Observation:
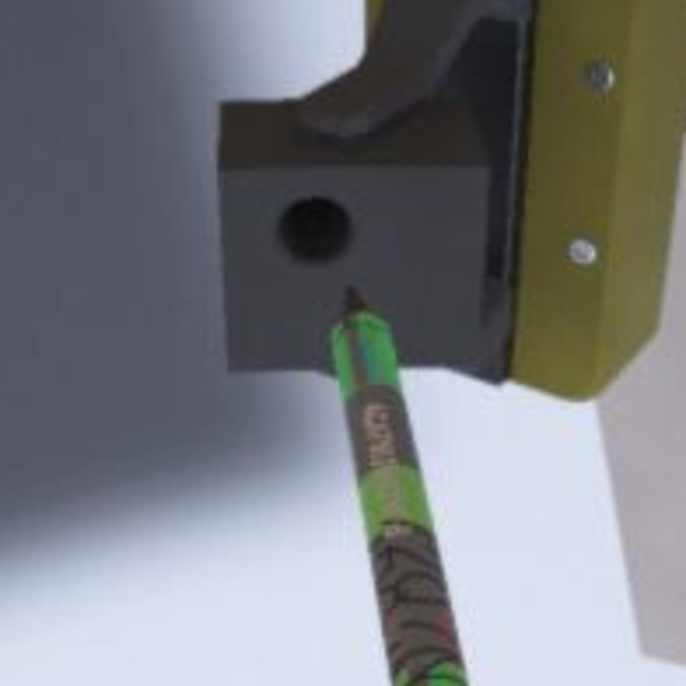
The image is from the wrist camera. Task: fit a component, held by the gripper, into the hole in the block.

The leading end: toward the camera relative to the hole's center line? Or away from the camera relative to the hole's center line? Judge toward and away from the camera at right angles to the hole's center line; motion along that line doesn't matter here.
away
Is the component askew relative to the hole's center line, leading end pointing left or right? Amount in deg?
left, 2.5°
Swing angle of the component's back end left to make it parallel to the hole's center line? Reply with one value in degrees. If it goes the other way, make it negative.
2.5
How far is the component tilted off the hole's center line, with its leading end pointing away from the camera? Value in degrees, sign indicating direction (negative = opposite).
1.2
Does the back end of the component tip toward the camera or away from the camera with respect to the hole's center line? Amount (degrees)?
toward, 1.2°
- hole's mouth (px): (315, 231)
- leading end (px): (350, 288)
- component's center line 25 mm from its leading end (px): (369, 379)
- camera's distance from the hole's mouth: 23.7 cm
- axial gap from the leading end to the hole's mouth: 14 mm
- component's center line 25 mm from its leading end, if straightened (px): (360, 384)
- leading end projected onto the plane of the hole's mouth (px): (345, 241)
